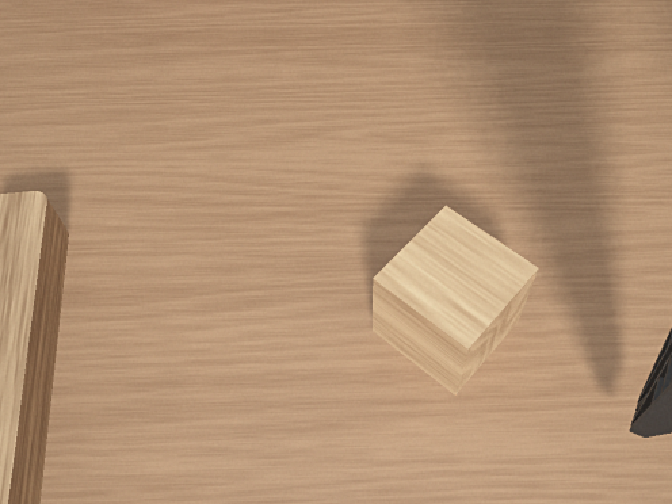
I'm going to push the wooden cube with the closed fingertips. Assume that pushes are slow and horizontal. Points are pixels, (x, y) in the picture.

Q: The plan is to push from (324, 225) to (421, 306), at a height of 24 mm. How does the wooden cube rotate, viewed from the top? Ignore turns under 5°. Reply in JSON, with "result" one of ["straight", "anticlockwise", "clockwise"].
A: {"result": "anticlockwise"}
